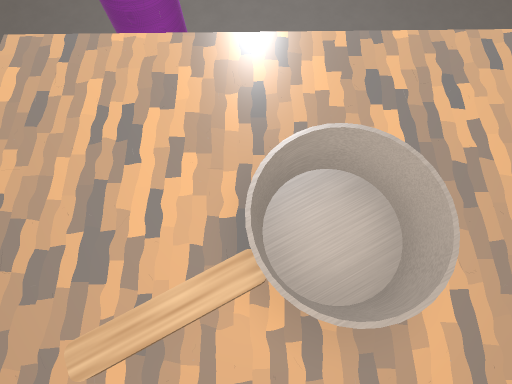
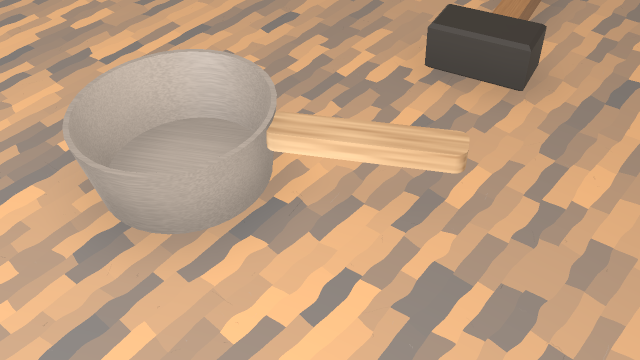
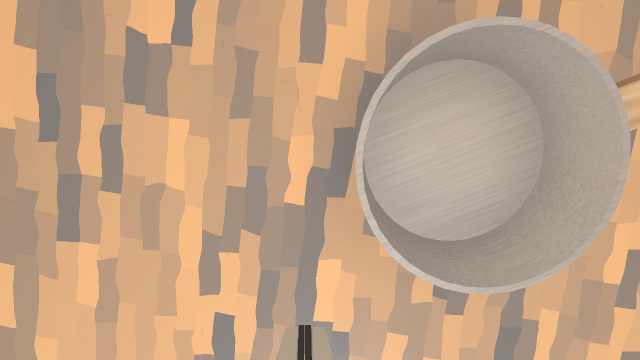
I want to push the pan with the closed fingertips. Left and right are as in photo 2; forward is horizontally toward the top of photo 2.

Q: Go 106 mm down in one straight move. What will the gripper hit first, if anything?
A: Nothing
